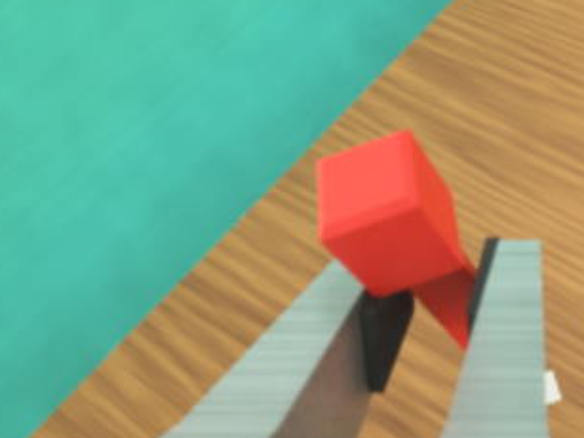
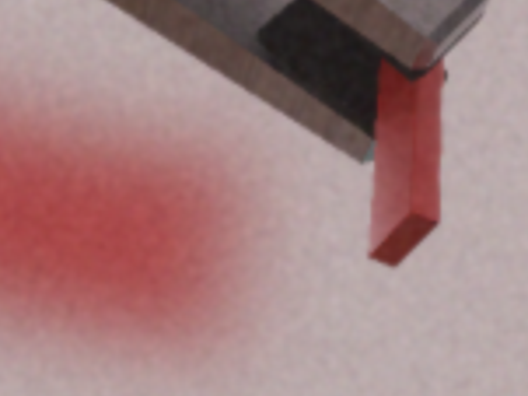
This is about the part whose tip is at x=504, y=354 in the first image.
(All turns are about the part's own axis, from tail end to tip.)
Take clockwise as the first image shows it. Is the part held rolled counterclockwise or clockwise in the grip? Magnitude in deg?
15° counterclockwise
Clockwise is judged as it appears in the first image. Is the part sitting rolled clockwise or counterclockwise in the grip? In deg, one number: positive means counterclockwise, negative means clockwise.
15
